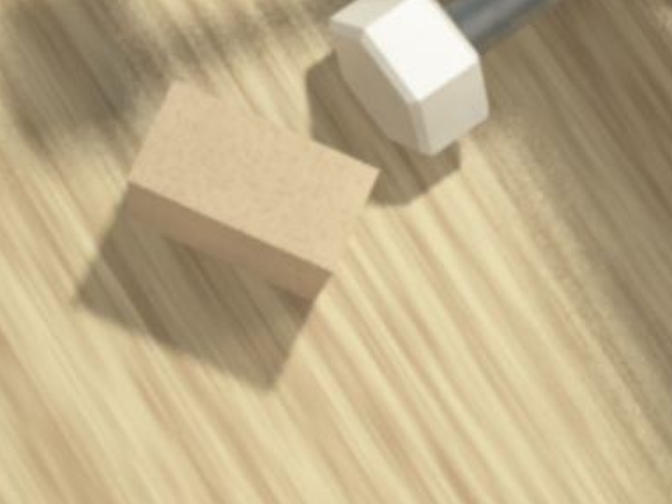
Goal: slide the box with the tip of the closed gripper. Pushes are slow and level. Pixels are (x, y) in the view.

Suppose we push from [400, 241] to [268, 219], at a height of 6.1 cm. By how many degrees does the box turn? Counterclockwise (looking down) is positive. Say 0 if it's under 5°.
-13
